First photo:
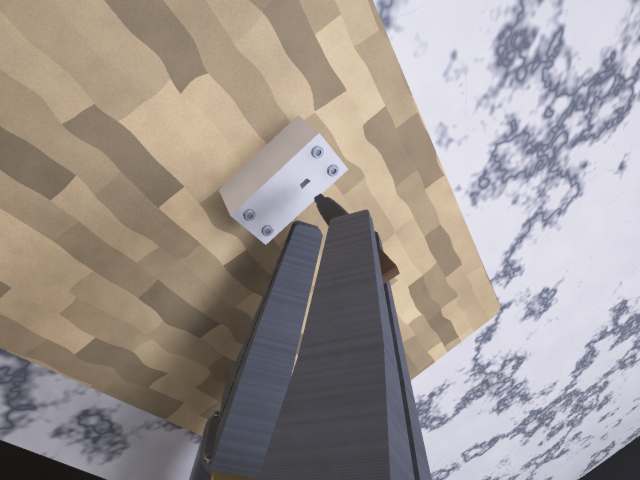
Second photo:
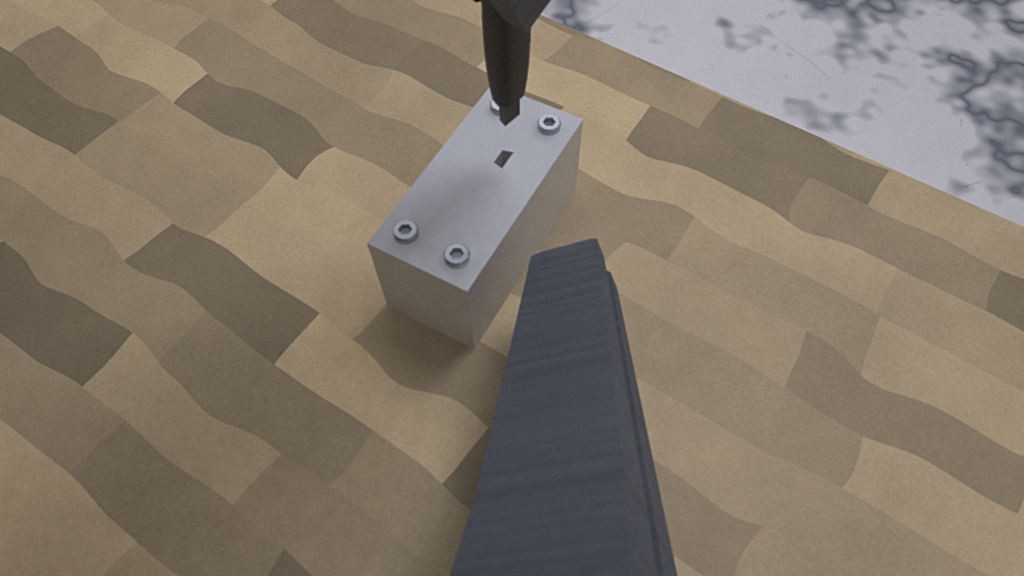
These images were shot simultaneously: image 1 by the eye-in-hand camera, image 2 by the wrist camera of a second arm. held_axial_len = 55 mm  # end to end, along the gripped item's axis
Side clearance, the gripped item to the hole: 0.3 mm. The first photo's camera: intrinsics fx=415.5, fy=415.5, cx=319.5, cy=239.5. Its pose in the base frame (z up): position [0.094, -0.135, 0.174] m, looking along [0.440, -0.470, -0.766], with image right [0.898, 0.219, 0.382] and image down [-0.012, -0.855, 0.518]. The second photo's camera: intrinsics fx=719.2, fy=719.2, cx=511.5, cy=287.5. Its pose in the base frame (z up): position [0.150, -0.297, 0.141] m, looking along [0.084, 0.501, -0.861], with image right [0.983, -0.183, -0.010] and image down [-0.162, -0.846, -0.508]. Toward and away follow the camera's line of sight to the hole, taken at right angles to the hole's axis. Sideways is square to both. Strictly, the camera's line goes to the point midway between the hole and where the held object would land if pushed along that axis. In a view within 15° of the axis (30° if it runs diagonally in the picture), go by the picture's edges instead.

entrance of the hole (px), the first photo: [304, 183]
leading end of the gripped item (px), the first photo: [318, 196]
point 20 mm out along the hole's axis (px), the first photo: [323, 204]
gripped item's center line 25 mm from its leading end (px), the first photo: [344, 227]
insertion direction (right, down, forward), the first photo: [-0.38, -0.52, 0.77]
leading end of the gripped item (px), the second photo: [509, 118]
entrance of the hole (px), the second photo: [502, 158]
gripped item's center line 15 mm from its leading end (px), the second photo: [507, 57]
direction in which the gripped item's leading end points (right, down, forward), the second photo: [0.01, 0.52, 0.86]
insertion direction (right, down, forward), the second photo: [0.01, 0.51, 0.86]
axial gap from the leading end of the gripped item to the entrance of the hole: 12 mm
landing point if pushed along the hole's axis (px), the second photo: [509, 159]
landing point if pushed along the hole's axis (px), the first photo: [307, 184]
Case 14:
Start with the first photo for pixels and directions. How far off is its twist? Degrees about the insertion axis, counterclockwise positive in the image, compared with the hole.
-13
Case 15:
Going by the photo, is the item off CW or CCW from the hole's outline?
It's off 13° CW.
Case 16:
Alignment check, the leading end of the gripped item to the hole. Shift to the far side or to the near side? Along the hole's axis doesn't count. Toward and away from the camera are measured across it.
near side
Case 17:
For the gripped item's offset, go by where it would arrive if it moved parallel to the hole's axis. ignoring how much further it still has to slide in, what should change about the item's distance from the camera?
make it closer
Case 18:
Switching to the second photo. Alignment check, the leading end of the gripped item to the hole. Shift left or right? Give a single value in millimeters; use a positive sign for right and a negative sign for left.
-1
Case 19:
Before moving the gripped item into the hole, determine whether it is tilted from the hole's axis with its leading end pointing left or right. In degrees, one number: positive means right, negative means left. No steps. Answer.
0
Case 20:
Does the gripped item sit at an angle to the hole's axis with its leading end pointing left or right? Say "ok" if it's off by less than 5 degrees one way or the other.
ok
